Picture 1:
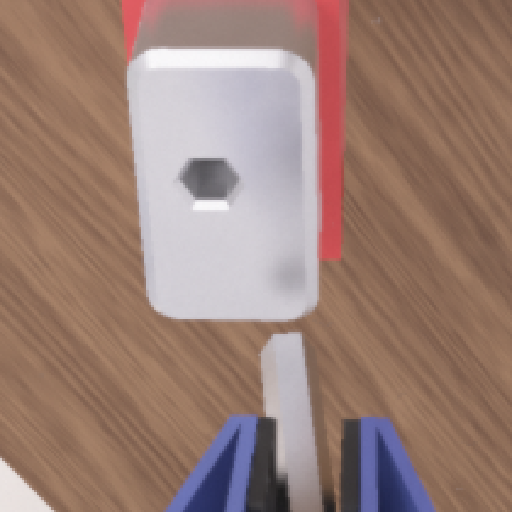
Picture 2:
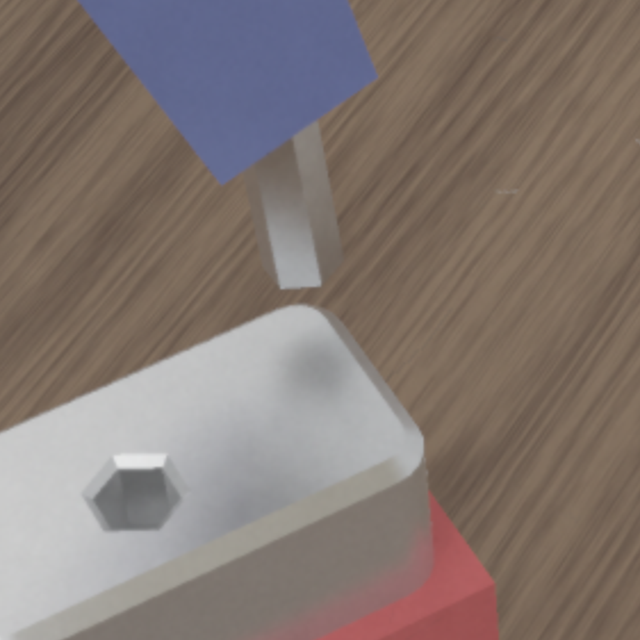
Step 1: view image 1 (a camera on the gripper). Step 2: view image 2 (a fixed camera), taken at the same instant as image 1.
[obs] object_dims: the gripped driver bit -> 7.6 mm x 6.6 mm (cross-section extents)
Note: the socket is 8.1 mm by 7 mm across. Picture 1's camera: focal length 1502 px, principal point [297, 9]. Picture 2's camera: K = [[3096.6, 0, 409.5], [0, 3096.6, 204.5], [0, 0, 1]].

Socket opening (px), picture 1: [209, 184]
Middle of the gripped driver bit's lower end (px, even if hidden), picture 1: [287, 349]
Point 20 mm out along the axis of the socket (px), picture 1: [193, 283]
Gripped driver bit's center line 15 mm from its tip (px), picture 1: [296, 430]
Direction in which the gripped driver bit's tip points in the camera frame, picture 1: [-0.08, -0.50, 0.86]
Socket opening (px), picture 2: [135, 492]
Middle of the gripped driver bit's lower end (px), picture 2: [304, 267]
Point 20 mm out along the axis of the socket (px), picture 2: [106, 347]
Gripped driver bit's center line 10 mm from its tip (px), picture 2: [287, 184]
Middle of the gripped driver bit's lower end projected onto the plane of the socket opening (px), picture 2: [310, 317]
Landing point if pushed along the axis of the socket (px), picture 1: [289, 314]
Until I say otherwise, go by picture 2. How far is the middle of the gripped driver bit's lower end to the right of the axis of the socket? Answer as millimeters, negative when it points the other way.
18.4
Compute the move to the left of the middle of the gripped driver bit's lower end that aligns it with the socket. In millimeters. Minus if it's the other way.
18.4
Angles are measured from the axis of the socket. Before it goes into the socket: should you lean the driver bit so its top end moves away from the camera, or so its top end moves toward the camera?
toward
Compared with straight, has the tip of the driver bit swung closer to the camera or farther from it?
closer
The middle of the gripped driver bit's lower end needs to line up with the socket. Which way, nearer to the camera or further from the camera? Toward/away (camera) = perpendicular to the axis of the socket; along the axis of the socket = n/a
Nearer
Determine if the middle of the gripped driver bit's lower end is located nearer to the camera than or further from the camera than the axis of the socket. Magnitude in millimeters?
Further, 17.3 mm
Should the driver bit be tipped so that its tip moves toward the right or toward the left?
Its tip should move toward the left.
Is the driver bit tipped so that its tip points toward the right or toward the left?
Its tip points toward the right.
